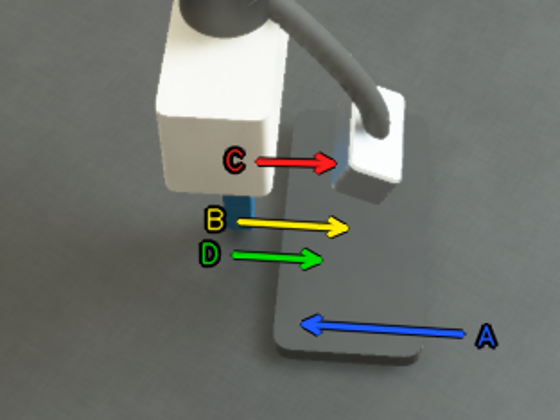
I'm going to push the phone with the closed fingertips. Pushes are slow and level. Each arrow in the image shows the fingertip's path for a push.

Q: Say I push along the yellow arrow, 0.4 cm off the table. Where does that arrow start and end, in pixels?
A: From (239, 221) to (344, 228)

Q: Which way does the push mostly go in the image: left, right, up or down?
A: right

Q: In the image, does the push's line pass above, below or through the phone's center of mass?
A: Through it

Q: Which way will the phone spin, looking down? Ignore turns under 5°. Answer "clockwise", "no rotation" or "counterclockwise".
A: no rotation
